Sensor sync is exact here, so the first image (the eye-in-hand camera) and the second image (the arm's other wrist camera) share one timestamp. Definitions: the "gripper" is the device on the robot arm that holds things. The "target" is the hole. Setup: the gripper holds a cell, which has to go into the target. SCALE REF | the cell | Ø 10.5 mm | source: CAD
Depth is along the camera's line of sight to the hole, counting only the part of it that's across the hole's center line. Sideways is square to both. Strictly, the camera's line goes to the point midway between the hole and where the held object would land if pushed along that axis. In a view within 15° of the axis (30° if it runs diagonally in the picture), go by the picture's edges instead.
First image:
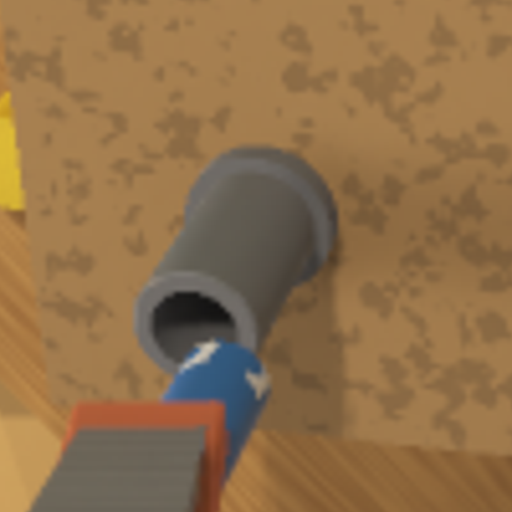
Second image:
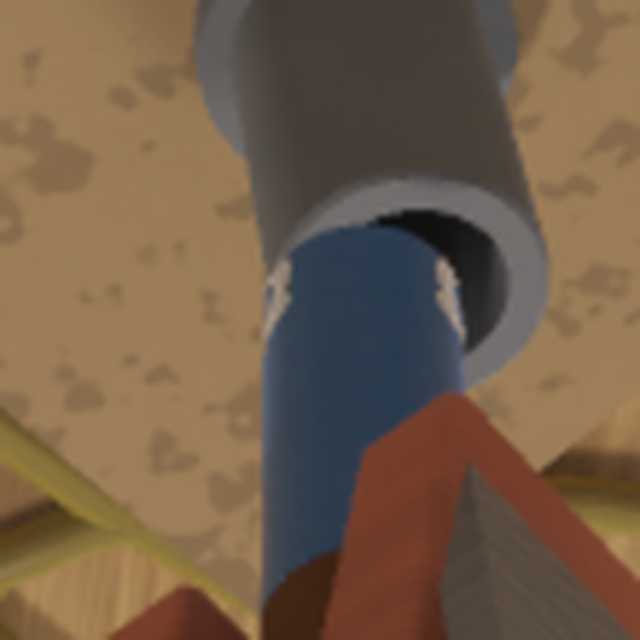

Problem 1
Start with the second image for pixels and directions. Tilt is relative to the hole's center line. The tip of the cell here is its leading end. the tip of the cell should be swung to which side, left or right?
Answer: left
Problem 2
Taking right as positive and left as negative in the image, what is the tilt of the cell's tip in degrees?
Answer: 6°
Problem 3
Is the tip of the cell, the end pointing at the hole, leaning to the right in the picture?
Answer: Yes
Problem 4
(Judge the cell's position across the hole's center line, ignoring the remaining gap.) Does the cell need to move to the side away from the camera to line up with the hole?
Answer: Yes
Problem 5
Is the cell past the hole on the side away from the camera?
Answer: No
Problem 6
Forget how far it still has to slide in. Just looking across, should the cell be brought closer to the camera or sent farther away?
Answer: farther away
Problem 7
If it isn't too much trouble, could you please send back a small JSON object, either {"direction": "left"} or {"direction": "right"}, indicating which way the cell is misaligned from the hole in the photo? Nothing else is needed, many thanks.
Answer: {"direction": "left"}
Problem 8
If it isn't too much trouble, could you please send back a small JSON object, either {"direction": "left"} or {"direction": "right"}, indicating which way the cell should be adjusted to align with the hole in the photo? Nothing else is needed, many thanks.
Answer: {"direction": "right"}
